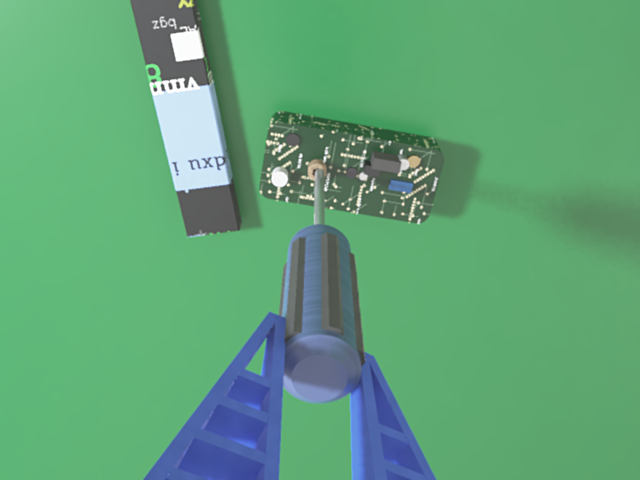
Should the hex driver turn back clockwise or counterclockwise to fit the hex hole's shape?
counterclockwise
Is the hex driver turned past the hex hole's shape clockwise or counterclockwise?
clockwise
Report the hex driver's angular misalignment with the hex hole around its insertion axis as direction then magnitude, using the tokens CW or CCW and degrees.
CW 17
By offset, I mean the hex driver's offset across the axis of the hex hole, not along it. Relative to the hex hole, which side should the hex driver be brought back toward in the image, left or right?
Left
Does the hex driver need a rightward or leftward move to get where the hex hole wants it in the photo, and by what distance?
Leftward, 0.9 mm
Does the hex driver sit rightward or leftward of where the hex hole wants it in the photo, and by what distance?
Rightward, 0.9 mm
